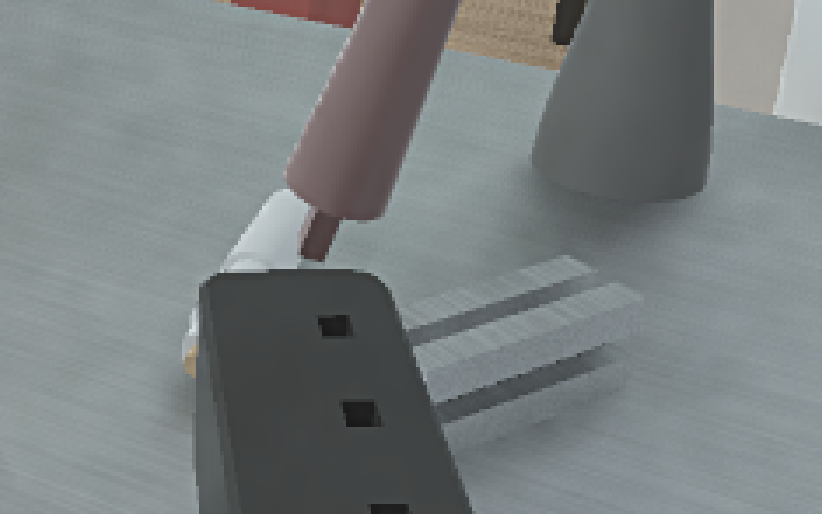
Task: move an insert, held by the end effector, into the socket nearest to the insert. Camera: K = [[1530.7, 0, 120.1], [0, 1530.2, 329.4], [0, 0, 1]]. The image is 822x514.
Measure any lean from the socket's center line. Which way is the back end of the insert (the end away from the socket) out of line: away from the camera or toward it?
Toward it
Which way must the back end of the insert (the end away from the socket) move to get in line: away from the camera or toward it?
Away from the camera
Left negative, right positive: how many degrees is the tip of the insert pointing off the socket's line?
-16°
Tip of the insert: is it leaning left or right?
Left.
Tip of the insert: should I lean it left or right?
Right.
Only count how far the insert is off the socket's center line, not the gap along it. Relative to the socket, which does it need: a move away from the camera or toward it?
toward
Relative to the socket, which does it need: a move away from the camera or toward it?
toward
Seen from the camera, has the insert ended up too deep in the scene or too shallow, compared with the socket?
Too deep
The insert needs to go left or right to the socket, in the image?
Right
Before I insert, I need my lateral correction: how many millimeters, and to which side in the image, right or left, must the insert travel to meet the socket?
3.4 mm, right
